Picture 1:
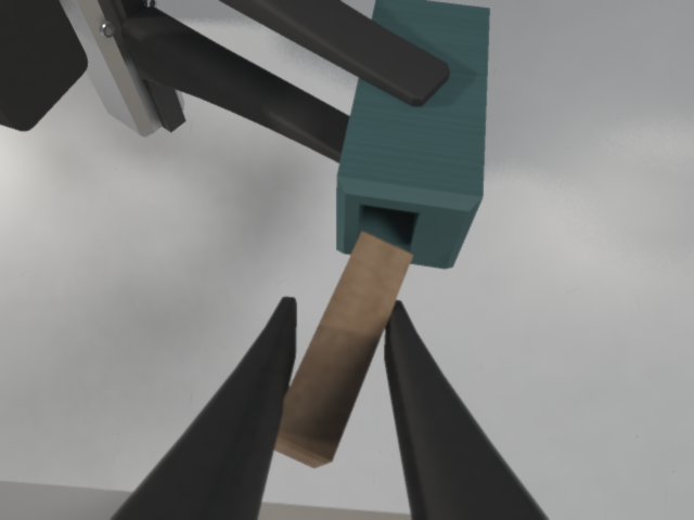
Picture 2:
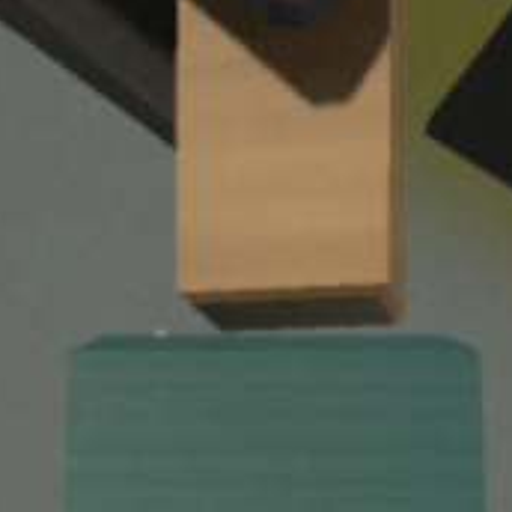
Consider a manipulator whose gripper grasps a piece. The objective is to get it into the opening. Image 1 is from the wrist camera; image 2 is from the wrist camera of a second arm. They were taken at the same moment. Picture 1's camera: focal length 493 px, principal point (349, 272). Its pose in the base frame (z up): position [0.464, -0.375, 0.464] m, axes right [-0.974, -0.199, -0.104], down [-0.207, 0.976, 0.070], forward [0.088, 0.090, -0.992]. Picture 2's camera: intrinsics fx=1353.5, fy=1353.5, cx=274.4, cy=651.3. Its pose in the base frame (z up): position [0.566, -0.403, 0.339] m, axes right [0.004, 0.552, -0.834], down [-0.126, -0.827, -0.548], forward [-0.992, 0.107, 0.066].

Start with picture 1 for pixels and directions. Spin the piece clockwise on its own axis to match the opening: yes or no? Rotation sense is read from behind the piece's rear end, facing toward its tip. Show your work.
Across its tip, its midline runs from (358, 247) to (400, 266)
Matched to the opening, that would run from (357, 249) to (401, 264)
So it's rolled about 11° clockwise
So: No
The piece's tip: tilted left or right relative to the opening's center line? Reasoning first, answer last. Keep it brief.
Tip at (379, 257)
30 mm back along its center line: (324, 384)
If it were straight, that would be at (358, 394)
The difference has a component of 35.2 px left
At about 5.37 px/mm, that's 35.2 / 5.37 = 6.6 mm
Its rear end leans asin(6.6 / 30) = 13° that way, so its tip points right
So: Right
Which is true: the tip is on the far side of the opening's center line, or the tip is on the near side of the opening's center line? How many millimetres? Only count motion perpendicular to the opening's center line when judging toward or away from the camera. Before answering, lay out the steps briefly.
Picture 1: tip at (379, 257), opening at (386, 231)
Picture 2: tip at (295, 314), opening at (266, 386)
Let g be the gap along the axis, d the offset away from picture 1's camera, and s the offset to the right in picture 1
s ≈ -0.8 mm
In picture 1 it looks 5.7 mm out along the axis: 0.83 g + 0.56 d = 5.7
In picture 2 it looks 2.2 mm across the axis (right is positive): 1.0 d = 2.2
Solving: g = 5.4 mm, d = 2.2 mm
So: Far side, 2.2 mm
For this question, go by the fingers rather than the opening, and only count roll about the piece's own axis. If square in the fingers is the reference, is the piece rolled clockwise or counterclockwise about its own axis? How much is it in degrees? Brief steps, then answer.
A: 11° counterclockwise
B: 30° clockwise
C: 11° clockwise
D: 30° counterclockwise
Across its tip, its midline runs from (358, 247) to (400, 266)
Square in the fingers, that would run from (357, 249) to (401, 264)
So it's rolled about 11° clockwise
So: C
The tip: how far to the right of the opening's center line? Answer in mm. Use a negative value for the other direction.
-0.8
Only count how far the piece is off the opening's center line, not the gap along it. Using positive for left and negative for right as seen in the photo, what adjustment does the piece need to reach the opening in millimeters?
-0.8 mm
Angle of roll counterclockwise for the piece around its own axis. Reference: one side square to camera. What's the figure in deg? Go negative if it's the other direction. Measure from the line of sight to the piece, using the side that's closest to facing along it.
-4
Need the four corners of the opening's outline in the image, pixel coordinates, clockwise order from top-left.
(359, 204), (421, 213), (410, 255), (356, 246)
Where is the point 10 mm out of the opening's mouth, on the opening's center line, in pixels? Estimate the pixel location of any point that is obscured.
(380, 271)
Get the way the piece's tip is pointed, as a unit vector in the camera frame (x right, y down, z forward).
[0.37, -0.81, 0.45]
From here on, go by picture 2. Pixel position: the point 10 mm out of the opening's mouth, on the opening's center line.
(266, 263)
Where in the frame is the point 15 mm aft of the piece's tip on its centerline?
(296, 114)
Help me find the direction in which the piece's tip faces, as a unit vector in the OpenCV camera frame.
[0.00, 1.00, 0.03]
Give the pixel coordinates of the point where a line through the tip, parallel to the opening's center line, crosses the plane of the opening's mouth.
(295, 382)
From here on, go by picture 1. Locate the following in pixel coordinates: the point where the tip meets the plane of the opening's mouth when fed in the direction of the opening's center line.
(382, 236)
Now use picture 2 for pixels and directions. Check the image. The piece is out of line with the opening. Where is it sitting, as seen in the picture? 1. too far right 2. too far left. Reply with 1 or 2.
1
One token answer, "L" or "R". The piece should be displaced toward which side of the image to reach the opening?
L
